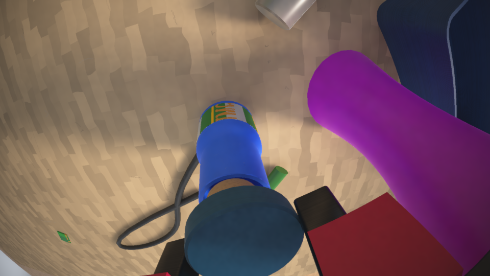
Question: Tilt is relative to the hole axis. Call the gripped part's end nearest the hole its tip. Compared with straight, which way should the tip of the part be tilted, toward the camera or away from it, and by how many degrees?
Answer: Toward the camera, 12°
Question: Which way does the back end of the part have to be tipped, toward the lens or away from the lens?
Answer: Away from the lens
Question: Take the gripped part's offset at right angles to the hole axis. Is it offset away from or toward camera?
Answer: Toward
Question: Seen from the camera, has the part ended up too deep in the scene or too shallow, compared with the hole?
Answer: Too shallow
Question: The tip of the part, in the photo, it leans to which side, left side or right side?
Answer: left
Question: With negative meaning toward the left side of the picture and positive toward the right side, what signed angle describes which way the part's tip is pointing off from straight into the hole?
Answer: -5°
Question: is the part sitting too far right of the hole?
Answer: no
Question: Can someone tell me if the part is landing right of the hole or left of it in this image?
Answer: It's landing left of it.
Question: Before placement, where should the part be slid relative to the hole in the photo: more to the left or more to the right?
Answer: It should be slid more to the right.
